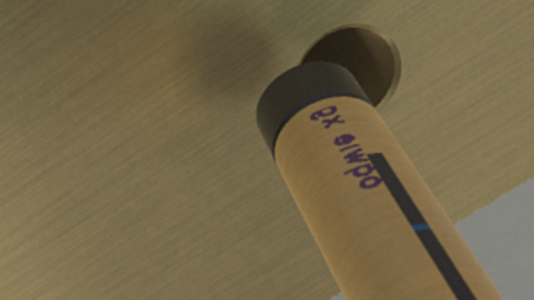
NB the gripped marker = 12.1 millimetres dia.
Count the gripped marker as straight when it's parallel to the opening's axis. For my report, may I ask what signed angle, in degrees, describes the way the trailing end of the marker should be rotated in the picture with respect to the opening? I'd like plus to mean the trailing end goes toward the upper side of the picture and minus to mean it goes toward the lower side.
+15°
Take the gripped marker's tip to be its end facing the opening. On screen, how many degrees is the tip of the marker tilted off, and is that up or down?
15°, up
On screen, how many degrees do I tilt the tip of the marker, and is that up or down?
15°, down
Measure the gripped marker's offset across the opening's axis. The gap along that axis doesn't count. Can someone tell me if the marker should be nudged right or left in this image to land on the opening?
It should be nudged right.
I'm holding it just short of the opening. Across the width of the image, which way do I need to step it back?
To the right.
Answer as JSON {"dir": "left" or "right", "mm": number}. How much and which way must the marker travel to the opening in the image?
{"dir": "right", "mm": 9.8}
